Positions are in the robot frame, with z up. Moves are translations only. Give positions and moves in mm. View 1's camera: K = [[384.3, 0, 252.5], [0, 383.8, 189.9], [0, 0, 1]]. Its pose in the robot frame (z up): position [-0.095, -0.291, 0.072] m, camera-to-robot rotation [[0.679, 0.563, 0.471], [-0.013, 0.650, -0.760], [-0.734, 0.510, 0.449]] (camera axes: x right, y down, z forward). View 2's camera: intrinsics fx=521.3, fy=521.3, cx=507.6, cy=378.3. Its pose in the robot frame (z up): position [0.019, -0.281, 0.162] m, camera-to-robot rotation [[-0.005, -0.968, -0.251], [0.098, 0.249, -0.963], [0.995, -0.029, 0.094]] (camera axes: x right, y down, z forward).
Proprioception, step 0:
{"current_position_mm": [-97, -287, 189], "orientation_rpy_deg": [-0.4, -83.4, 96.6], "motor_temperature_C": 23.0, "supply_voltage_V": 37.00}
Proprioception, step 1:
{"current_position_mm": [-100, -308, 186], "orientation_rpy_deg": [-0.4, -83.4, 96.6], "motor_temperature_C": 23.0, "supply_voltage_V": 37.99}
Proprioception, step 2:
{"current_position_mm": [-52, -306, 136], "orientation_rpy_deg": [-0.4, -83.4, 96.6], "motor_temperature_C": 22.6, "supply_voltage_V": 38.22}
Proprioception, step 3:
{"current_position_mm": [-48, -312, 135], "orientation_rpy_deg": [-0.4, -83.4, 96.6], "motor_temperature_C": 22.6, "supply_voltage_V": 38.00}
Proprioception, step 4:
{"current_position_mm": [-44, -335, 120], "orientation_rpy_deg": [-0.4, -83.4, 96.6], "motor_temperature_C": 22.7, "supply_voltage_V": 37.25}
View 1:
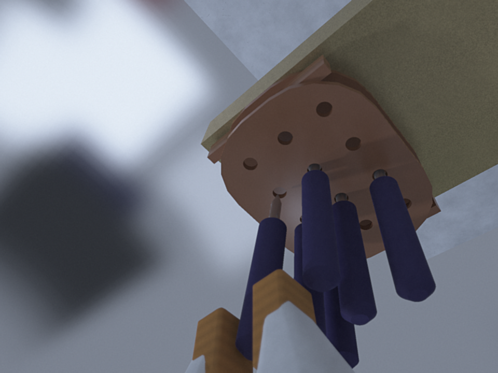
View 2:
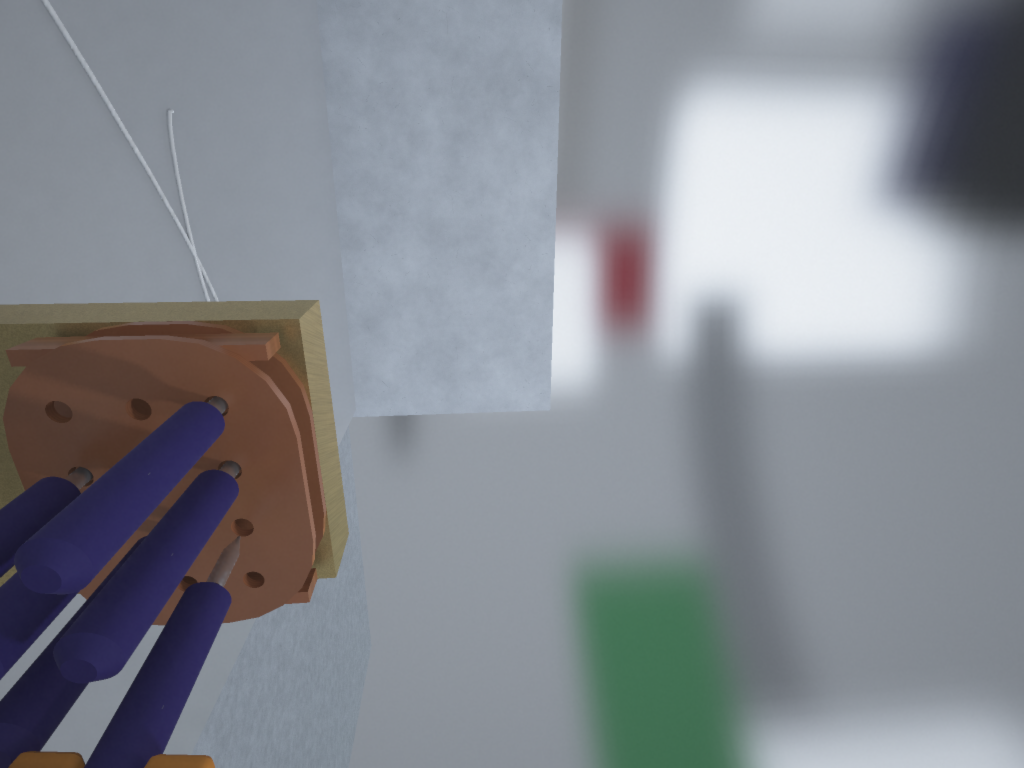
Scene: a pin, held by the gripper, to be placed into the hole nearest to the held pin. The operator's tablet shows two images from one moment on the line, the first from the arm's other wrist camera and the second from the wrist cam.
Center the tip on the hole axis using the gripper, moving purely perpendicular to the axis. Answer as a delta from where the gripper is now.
[1, 0, 0]
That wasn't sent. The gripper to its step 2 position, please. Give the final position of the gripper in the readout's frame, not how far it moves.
[-52, -306, 136]
